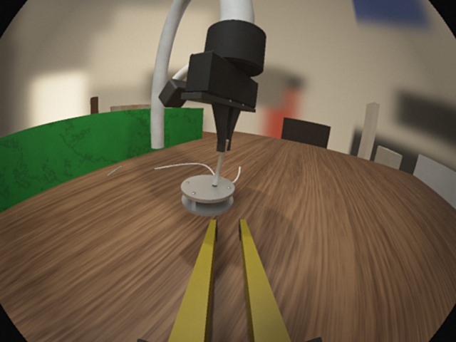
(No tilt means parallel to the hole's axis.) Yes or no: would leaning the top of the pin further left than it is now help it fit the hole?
yes
